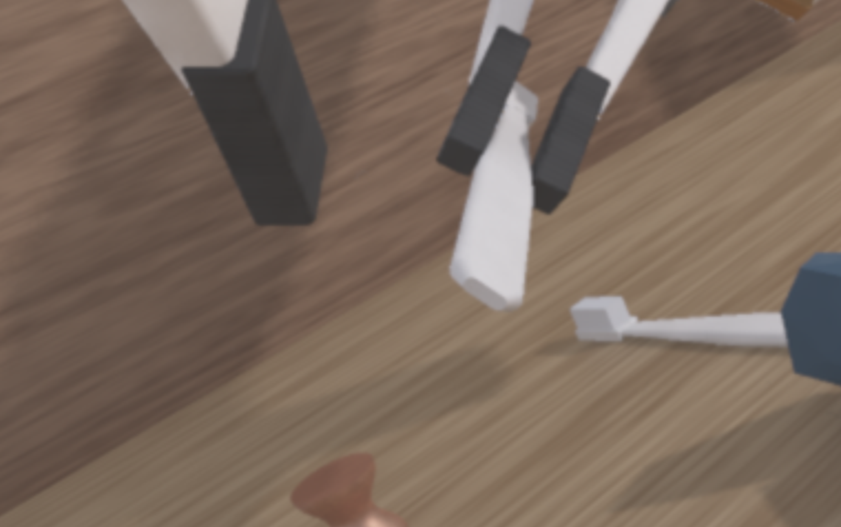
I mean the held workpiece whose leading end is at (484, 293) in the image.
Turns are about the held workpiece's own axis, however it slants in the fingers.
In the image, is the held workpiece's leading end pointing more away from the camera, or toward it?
toward

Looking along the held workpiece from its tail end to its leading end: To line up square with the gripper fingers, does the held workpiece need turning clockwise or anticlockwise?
clockwise

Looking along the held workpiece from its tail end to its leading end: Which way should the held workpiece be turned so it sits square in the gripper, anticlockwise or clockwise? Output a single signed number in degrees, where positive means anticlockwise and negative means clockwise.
-10

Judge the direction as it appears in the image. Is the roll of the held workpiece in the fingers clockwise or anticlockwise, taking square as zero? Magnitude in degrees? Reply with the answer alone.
10° clockwise
